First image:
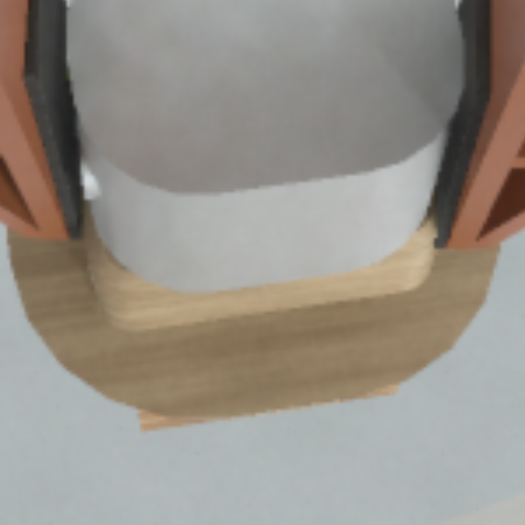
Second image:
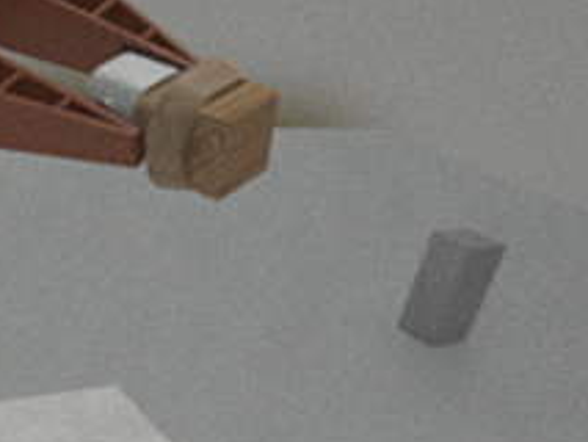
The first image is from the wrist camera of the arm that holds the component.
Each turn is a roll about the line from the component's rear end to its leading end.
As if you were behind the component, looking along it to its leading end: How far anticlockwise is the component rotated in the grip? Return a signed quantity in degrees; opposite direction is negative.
+11
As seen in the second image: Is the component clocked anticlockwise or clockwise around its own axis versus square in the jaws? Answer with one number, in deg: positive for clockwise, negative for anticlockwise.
+11
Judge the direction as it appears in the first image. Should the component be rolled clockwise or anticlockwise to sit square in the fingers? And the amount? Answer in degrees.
Clockwise, 11°
